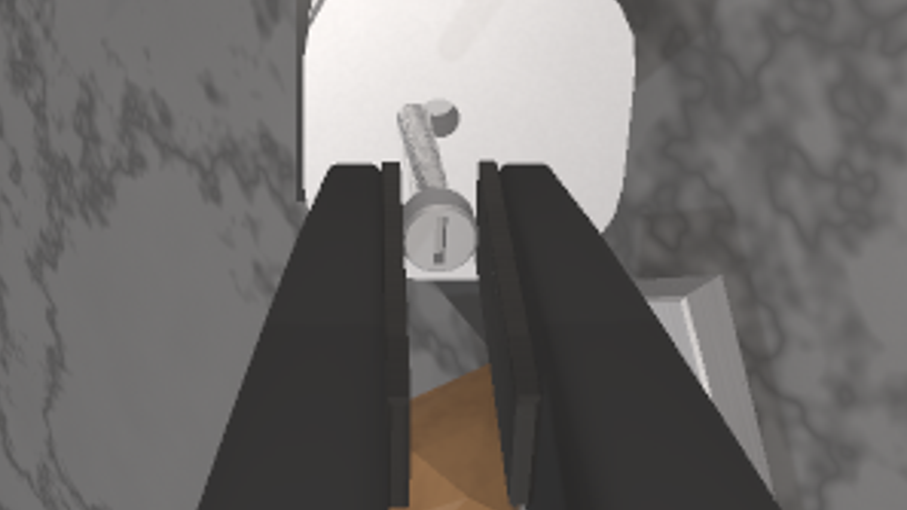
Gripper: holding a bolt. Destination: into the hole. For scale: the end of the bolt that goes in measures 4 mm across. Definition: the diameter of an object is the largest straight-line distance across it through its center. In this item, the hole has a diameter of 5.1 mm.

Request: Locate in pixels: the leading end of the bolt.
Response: [413, 117]

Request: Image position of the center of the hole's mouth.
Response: [438, 118]

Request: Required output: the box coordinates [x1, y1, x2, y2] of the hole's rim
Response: [417, 99, 459, 137]

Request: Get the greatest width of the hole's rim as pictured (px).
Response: 43 px

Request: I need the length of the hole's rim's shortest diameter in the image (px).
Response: 39 px

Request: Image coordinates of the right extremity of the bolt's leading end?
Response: [429, 115]

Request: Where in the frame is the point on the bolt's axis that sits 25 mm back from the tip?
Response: [435, 219]

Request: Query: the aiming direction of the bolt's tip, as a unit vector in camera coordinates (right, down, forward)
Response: [-0.08, -0.31, 0.95]

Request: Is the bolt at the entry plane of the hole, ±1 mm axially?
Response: No

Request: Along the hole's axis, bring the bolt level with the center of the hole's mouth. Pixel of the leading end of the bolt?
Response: [412, 104]

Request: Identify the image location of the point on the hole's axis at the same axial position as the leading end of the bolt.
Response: [439, 132]

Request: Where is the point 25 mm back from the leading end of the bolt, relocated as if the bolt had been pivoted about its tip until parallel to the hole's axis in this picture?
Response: [420, 220]

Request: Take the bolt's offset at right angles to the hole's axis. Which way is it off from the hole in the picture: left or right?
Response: Left

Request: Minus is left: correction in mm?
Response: 2.9 mm

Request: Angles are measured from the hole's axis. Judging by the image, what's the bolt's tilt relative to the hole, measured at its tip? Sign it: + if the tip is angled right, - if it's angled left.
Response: -3°

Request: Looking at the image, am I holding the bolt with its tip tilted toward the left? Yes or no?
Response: Yes

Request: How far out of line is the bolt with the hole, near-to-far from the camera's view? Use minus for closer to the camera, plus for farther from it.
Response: -2.2 mm
